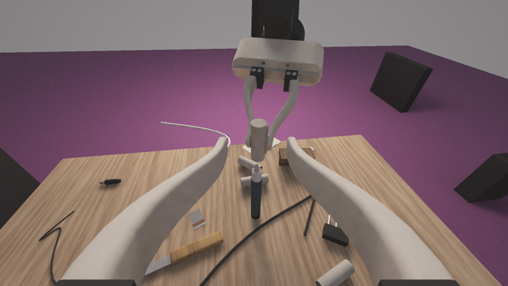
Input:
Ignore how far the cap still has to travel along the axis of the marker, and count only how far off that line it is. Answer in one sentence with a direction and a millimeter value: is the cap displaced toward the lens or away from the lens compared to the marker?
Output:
It is displaced 3.8 mm away from the lens.
